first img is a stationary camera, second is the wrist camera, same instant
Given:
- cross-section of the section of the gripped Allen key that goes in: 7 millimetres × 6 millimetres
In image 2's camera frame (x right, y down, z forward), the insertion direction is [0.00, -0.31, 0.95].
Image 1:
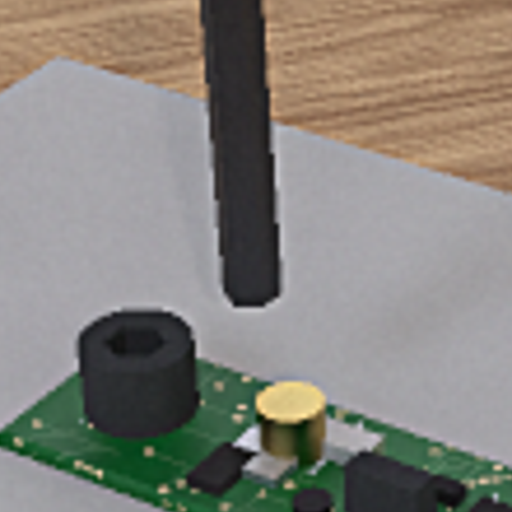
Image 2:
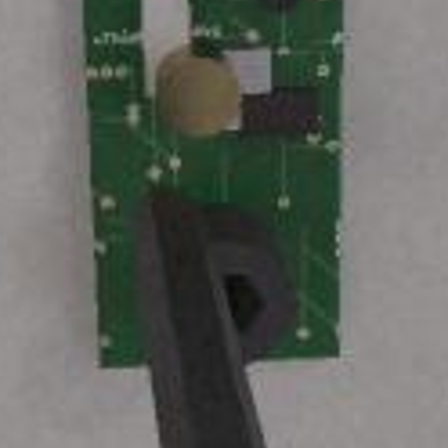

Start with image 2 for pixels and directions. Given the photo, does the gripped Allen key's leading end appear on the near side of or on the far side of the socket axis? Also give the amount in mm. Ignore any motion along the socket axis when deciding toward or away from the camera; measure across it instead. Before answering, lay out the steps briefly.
Image 2: tip at (166, 216), socket at (226, 306)
Image 1: tip at (252, 295), socket at (135, 340)
Let g be the gap along the axis, d the offset away from image 2's camera, and s the offset to the right in image 2
s ≈ -3.5 mm
In image 2 it looks -8.9 mm out along the axis: 0.48 g + 0.88 d + 0.02 s = -8.9
In image 1 it looks 3.8 mm out along the axis: 0.84 g + 0.27 d - 0.48 s = 3.8
Solving: g = 7.0 mm, d = -13.8 mm
So: near side, 13.8 mm
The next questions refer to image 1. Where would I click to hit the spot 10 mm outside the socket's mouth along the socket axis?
(128, 268)
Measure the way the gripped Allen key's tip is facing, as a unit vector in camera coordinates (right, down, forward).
[0.00, 0.83, 0.56]
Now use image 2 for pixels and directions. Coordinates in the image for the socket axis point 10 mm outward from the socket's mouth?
(239, 358)
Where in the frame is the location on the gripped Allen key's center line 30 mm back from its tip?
(202, 392)
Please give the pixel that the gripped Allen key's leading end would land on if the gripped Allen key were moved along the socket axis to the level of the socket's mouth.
(159, 184)
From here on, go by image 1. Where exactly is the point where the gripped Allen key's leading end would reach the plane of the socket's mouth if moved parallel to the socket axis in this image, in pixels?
(256, 347)
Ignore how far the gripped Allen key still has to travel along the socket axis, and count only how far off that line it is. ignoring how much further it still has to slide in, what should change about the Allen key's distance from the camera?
make it farther
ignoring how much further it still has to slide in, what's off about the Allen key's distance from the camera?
it's too close
